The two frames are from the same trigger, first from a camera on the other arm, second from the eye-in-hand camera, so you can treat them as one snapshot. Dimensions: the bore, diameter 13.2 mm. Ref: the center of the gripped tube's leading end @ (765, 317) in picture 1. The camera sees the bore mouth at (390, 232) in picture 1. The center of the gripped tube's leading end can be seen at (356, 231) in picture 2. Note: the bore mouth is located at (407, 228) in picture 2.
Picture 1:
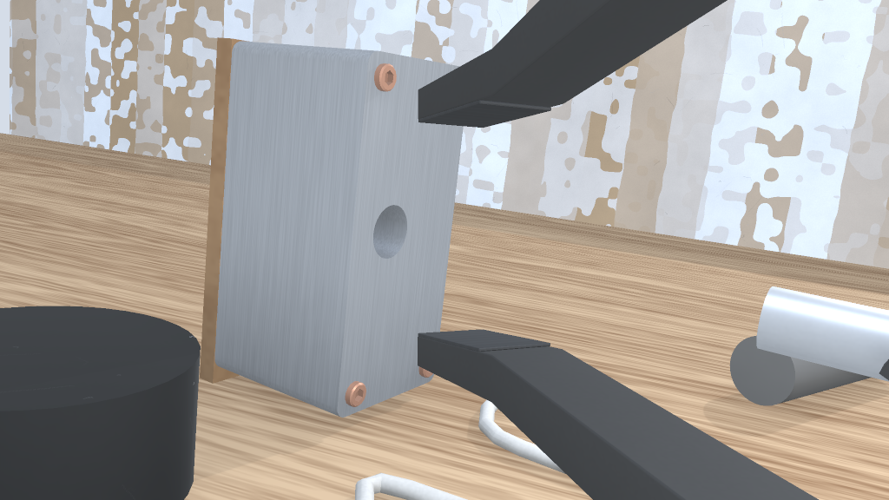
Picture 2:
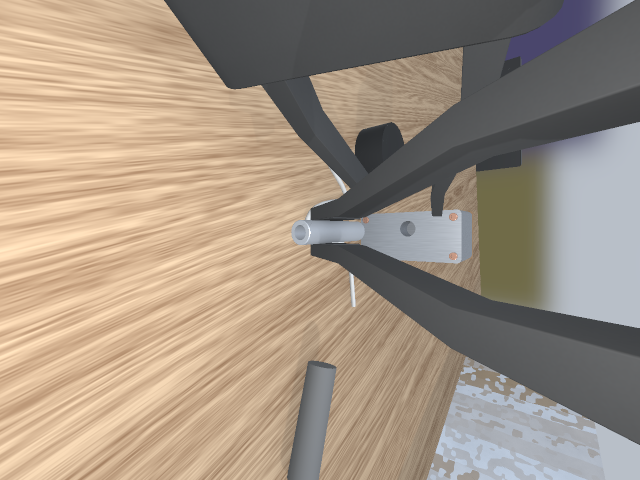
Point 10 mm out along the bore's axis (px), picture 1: (424, 239)
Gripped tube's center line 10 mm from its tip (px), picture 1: (825, 331)
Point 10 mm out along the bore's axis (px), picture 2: (403, 228)
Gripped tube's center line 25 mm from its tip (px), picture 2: (332, 231)
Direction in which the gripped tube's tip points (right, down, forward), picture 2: [0.61, -0.04, 0.80]
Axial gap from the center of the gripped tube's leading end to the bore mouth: 86.3 mm
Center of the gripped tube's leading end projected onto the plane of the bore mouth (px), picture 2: (407, 229)
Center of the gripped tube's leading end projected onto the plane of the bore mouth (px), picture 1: (392, 231)
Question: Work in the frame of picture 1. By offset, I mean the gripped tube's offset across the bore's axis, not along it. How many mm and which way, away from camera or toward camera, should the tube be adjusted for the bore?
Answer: 0.8 mm toward the camera.
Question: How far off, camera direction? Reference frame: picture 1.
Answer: 0.8 mm too far from the camera.
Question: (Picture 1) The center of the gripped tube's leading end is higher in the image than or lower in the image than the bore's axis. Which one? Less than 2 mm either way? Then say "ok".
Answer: ok
